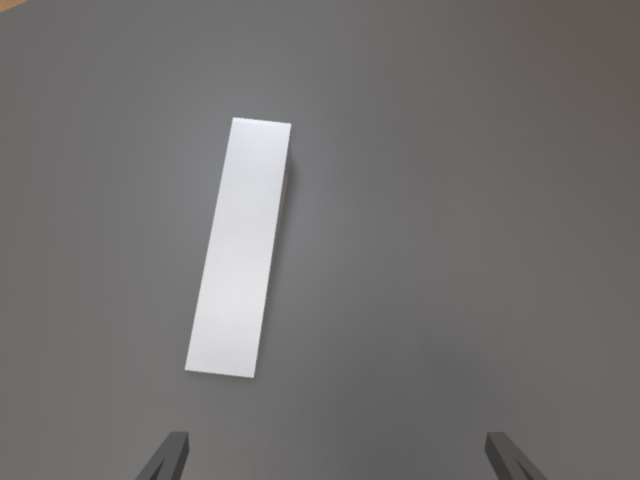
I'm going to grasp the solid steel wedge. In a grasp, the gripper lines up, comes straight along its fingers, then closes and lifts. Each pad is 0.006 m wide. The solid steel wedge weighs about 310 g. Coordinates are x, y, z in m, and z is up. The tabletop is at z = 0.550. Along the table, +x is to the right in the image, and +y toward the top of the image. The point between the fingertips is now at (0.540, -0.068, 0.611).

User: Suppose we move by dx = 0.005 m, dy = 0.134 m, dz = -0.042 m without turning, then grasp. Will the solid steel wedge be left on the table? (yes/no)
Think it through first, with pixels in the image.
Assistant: Open fingertips: (257, 134) and (416, 138)
Their height above the table: 0.019 m
Way in: a finger hits the solid steel wedge at (256, 141).
Answer: yes

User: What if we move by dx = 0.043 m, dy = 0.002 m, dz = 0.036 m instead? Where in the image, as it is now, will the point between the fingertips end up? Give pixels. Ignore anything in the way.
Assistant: (582, 416)

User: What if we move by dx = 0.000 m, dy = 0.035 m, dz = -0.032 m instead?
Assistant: (330, 338)
